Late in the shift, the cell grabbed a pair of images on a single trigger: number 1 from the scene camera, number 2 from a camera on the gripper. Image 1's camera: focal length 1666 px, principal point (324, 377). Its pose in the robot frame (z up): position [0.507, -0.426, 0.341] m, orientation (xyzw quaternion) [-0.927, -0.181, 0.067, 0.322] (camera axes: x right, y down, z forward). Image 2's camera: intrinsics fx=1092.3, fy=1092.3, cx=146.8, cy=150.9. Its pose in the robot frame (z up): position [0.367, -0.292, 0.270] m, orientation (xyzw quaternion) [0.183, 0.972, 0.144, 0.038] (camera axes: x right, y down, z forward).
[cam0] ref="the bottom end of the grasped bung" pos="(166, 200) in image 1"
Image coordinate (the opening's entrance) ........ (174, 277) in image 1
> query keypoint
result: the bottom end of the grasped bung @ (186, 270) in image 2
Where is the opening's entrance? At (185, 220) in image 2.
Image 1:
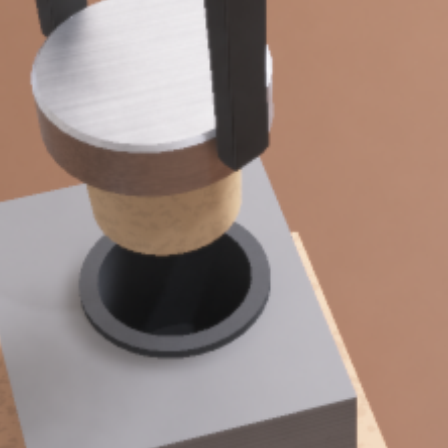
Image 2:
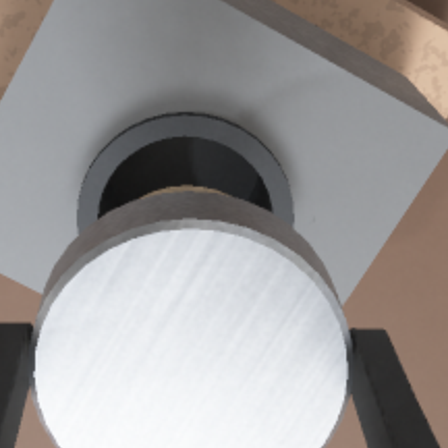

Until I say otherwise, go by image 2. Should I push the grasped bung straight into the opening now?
Yes. It's lined up and straight, so push it straight in.
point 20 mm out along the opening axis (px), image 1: (166, 209)
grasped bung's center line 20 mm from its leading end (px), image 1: (158, 124)
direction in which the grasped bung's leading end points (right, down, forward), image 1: [0.01, 0.62, 0.78]
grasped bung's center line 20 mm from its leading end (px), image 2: (188, 325)
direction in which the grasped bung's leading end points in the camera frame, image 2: [0.02, -0.29, 0.96]
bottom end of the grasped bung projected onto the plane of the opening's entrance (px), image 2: (185, 222)
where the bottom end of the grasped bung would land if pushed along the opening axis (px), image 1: (175, 276)
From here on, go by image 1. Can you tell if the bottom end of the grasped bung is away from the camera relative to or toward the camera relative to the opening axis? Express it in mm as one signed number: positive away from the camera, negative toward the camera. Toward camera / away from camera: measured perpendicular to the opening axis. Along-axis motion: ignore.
0.2
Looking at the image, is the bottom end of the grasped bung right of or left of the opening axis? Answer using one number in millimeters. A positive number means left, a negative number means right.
-0.2
